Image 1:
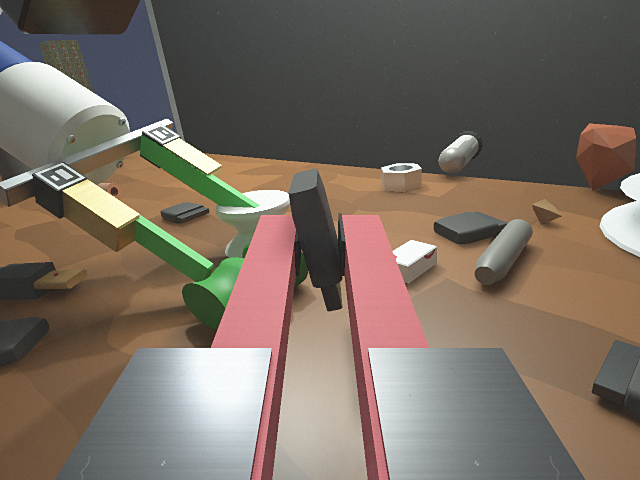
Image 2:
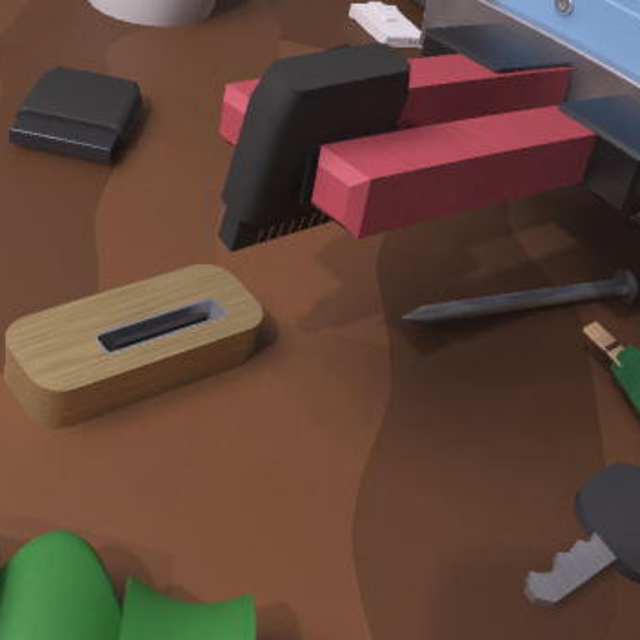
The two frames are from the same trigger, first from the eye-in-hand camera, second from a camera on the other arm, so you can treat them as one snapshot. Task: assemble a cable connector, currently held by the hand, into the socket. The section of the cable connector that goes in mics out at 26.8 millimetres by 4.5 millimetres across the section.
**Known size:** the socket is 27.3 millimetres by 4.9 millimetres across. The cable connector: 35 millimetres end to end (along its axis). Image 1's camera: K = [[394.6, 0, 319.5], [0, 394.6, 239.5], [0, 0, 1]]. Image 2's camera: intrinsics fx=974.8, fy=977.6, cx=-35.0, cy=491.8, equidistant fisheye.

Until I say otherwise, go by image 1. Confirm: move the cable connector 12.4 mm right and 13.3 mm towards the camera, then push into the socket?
Not yet. That move goes the wrong way. Swing the cable connector's rear end 8° right, pivoting on its leading end. Shift the cable connector 12.4 mm right and 13.3 mm away from the camera. Then guide it straight in.

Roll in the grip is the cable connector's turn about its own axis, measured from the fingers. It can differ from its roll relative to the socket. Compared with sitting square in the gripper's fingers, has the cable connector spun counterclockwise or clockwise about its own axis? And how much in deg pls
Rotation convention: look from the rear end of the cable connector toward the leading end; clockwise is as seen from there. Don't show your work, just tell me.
0°

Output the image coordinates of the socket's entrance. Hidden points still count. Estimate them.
(375, 338)

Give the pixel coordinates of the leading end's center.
(333, 287)

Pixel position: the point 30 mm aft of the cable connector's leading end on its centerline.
(308, 196)

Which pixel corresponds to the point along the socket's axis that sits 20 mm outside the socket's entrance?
(372, 291)

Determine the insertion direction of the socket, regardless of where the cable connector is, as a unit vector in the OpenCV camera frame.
[0.11, 0.91, 0.39]

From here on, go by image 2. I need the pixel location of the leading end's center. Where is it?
(285, 225)

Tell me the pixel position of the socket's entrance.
(162, 324)

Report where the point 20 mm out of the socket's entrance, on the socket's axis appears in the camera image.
(176, 245)

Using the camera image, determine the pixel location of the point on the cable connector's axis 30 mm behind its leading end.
(334, 90)

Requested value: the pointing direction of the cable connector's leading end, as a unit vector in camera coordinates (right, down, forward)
[-0.02, 0.48, 0.88]

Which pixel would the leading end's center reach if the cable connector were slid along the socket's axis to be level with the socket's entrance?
(252, 349)

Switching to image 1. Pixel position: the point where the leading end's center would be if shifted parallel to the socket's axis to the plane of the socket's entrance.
(342, 365)
